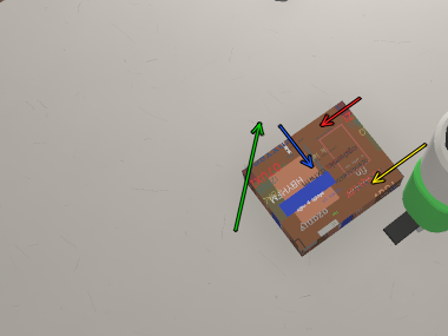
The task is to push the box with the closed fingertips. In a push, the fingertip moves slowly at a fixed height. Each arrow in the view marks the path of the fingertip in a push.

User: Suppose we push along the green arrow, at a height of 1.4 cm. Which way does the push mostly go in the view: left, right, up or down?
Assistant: up

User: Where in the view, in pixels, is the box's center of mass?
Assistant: [322, 178]

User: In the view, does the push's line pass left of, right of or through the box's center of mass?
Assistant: Left of it

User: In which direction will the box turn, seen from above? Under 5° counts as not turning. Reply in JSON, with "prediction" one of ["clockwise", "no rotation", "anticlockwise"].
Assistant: {"prediction": "clockwise"}
